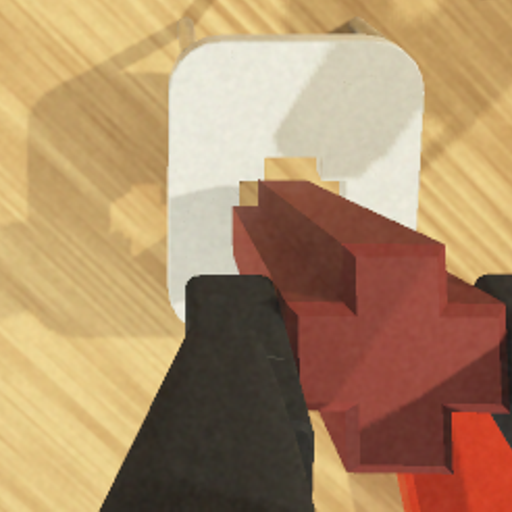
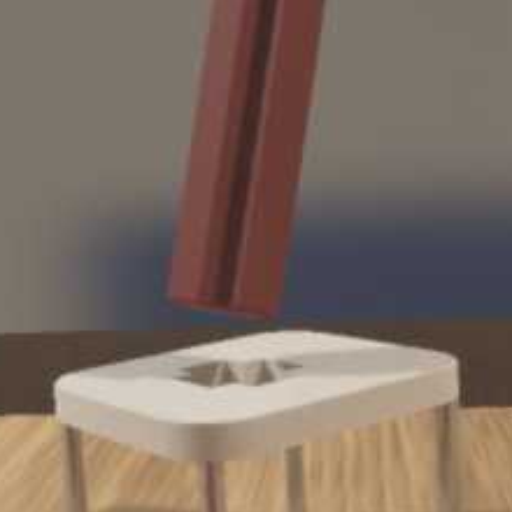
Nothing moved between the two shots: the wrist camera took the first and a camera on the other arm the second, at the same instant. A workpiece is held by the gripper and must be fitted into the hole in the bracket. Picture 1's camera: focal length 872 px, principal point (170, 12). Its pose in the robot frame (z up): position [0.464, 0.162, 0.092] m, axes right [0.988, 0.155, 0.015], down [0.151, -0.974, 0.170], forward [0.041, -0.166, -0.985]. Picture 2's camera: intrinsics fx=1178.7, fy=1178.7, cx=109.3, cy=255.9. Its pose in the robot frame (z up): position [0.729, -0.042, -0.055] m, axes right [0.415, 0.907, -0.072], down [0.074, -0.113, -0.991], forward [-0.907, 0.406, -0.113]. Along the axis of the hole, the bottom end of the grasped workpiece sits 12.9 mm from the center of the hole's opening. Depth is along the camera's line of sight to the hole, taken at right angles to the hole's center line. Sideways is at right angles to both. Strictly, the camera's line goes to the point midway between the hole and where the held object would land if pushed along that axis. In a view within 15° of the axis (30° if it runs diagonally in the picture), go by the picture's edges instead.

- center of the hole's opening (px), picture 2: (238, 372)
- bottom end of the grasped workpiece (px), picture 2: (222, 312)
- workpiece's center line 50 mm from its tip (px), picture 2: (256, 90)
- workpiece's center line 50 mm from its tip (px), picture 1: (312, 263)
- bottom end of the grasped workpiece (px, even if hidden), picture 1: (282, 229)
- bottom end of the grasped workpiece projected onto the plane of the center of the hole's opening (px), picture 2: (225, 369)
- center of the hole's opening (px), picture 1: (292, 208)
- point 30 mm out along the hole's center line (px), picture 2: (230, 235)
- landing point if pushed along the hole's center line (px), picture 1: (274, 208)
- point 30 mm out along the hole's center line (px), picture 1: (313, 263)
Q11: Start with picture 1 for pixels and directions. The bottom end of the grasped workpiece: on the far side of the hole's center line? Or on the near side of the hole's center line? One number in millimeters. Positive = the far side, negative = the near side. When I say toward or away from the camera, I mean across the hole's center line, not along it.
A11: -1.6
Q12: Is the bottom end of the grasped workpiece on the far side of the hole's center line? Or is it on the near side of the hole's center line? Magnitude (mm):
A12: near side, 1.6 mm
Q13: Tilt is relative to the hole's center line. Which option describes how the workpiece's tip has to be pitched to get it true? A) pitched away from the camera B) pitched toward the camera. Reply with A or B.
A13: B
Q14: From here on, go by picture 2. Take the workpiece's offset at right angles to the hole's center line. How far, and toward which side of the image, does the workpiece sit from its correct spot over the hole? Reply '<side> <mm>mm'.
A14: left 2.7mm
